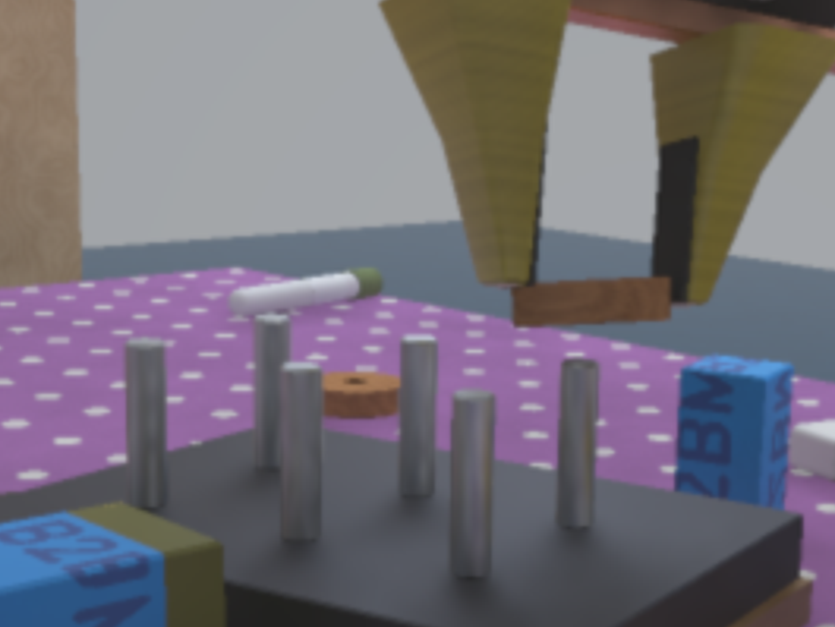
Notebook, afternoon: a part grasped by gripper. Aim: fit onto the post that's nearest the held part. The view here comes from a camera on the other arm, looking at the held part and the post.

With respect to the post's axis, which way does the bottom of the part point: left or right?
Right
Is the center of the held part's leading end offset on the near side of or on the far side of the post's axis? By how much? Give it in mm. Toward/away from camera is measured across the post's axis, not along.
Unclear from this view: somewhere between 1.0 mm to the near side and 11.0 mm to the far side. A closer look or another angle would help.
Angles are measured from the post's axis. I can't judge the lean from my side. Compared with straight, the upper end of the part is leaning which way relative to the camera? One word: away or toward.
away
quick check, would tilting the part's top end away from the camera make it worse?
yes
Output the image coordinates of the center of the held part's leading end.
(592,324)
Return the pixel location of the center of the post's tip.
(580,361)
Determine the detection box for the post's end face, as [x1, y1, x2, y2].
[563, 358, 597, 364]
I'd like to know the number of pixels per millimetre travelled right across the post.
6.2
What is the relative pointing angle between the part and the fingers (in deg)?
8°
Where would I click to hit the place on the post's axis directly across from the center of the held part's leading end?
(581,333)
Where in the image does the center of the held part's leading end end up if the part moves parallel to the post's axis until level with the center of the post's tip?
(591,351)
